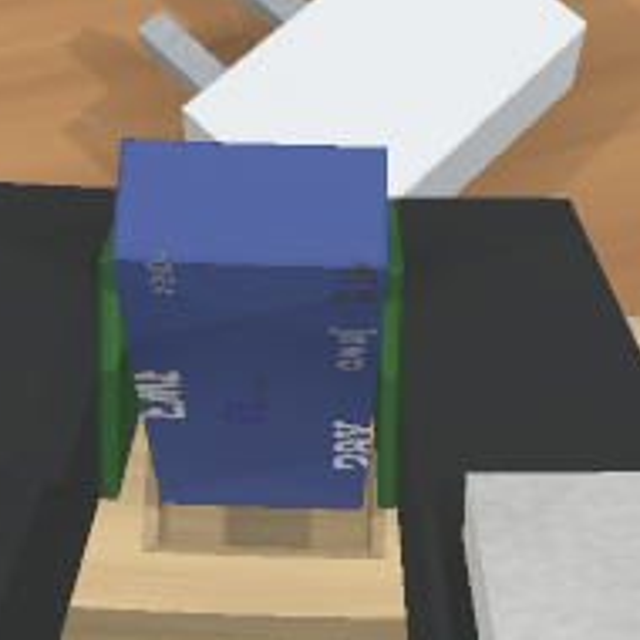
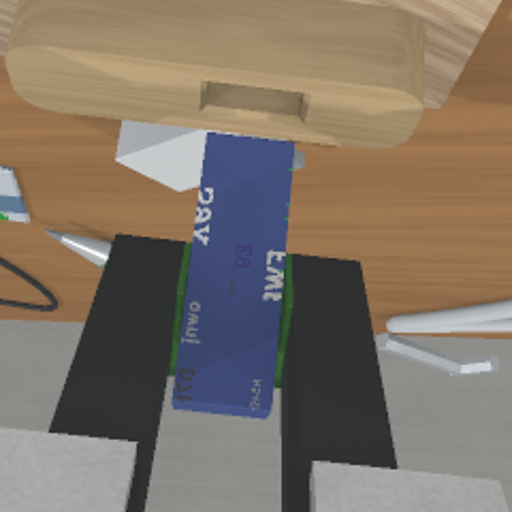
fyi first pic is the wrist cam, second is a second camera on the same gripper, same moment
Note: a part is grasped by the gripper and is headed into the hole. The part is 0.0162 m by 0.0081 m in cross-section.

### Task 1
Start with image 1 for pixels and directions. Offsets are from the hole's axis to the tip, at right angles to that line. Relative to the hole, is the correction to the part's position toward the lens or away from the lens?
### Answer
Away from the lens
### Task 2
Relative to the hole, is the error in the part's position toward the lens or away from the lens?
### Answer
Toward the lens
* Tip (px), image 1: [263, 462]
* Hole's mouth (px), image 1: [265, 487]
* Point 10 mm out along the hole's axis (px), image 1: [263, 451]
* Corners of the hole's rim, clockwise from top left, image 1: [162, 428], [372, 435], [372, 546], [155, 539]
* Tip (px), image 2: [249, 146]
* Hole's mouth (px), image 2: [254, 103]
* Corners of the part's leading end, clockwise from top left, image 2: [207, 130], [295, 141], [290, 160], [205, 150]
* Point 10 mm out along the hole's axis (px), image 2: [248, 150]
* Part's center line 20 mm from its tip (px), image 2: [238, 246]
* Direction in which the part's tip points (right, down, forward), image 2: [0.09, -0.91, 0.39]
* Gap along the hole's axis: 10 mm
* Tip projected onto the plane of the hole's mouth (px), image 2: [254, 101]
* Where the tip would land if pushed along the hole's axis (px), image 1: [264, 496]
